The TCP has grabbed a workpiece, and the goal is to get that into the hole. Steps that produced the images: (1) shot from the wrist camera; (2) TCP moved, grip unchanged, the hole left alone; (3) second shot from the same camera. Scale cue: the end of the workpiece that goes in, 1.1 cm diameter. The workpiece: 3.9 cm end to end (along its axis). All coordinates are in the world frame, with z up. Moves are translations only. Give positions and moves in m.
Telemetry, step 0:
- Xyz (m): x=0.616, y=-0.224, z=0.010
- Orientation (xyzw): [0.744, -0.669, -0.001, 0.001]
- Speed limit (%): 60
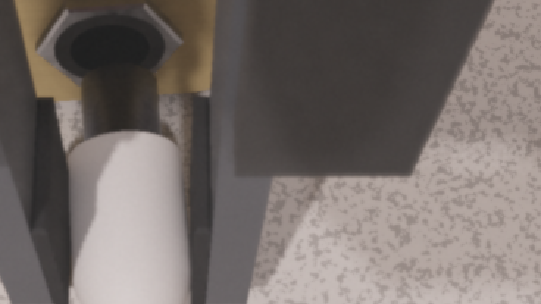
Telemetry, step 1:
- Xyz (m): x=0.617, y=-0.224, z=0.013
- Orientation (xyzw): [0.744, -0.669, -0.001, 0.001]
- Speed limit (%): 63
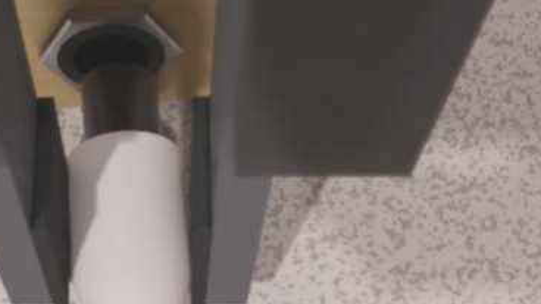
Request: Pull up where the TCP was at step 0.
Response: x=0.616, y=-0.224, z=0.010
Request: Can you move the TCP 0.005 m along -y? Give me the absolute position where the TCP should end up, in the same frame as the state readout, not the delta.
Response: x=0.617, y=-0.229, z=0.013
